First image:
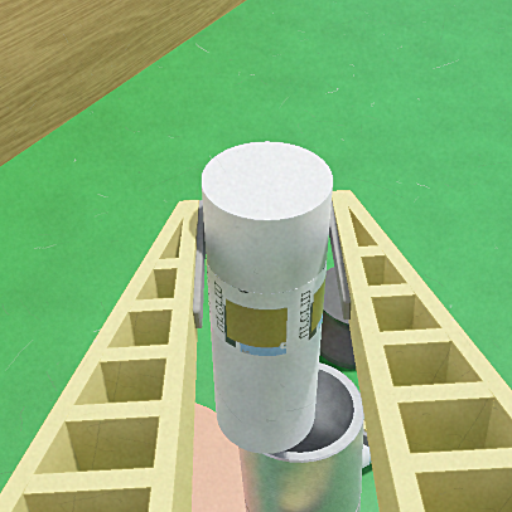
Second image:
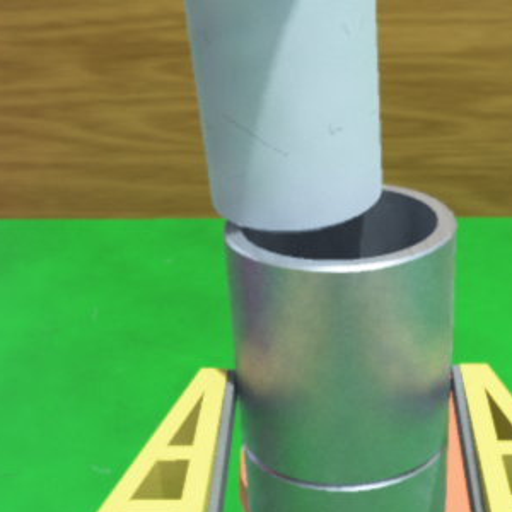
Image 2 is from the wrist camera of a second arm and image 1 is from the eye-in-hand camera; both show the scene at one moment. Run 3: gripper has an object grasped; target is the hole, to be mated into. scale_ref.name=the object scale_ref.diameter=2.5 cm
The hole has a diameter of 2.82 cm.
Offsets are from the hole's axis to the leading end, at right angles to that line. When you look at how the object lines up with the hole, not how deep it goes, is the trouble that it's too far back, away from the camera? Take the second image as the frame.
Yes

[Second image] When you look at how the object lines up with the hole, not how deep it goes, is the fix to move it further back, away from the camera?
No

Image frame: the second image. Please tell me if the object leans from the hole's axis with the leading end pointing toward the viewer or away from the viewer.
Away

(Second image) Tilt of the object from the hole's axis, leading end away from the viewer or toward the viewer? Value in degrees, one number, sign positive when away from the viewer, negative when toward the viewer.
+4.4

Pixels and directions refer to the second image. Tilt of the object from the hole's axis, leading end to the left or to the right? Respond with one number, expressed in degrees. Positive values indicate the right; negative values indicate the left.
+1.8

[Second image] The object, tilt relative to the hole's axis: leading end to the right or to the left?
Right
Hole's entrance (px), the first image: (298, 406)
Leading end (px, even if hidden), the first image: (265, 413)
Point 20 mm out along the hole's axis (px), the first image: (296, 352)
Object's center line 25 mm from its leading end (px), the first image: (265, 348)
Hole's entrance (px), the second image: (339, 220)
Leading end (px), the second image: (297, 198)
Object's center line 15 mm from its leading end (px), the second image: (288, 98)
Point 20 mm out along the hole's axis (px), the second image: (334, 77)
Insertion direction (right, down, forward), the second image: [0.03, 0.85, 0.53]
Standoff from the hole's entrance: 1 mm
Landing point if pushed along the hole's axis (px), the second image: (297, 205)
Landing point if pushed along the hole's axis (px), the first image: (265, 415)

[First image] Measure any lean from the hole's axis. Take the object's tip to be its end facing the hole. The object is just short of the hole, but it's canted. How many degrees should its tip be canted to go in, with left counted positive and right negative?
-3.1°

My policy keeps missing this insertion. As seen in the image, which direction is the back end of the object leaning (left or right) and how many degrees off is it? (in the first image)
Right, 3.1 degrees
